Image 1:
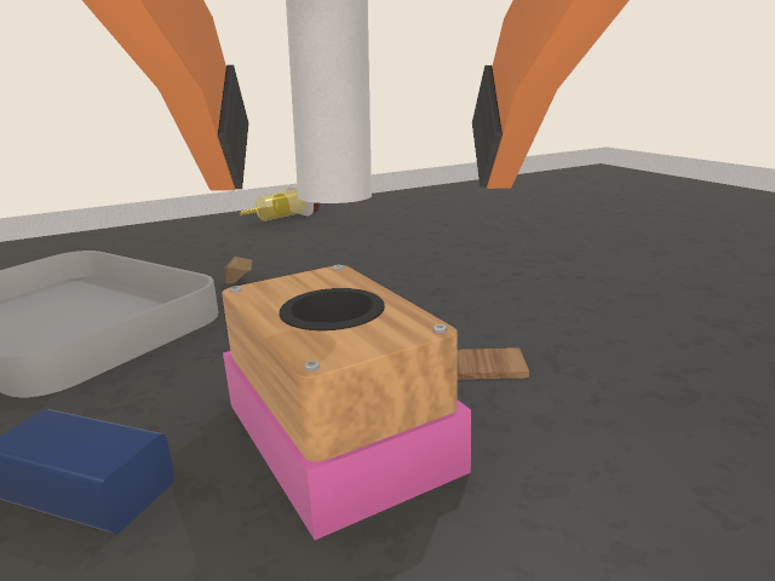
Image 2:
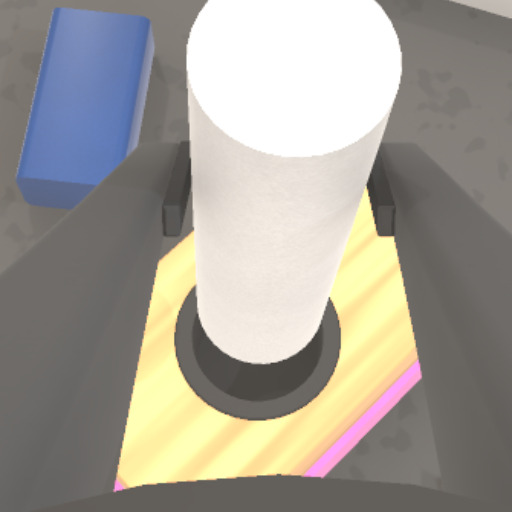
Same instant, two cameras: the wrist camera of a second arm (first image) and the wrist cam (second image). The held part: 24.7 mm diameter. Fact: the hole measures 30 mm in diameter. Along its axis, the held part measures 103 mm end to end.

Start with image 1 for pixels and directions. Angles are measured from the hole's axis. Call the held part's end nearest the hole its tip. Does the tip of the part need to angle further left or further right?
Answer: Further right
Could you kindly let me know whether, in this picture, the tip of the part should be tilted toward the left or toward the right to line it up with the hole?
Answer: The tip should be tilted toward the right.
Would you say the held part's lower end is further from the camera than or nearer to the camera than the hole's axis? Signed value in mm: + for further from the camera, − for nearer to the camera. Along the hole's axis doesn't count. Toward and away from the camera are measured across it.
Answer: -1.1
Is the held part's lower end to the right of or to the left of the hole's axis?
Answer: Right
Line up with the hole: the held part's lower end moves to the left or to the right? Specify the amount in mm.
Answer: 4.0 mm left
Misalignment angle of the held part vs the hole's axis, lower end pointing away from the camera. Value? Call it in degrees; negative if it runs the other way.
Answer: -1.2
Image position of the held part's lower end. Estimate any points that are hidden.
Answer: (335, 196)
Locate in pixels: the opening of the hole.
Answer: (332, 306)
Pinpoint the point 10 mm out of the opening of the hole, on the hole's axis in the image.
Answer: (329, 280)
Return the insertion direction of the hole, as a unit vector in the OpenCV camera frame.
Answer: [0.04, 0.93, 0.35]
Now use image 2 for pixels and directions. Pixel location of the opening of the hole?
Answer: (257, 335)
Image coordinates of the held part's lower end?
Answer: (260, 301)
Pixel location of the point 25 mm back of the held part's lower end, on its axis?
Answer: (266, 262)
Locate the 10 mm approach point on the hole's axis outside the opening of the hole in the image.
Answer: (258, 323)
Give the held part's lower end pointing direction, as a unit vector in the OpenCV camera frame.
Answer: [-0.05, 0.40, 0.92]
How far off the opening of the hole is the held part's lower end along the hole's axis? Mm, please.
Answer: 40.0 mm
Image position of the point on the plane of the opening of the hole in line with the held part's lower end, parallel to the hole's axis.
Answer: (259, 353)
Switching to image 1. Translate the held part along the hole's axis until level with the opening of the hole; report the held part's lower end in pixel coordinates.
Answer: (343, 306)
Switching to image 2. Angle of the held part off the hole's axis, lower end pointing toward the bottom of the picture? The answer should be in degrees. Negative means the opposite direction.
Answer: -1.3
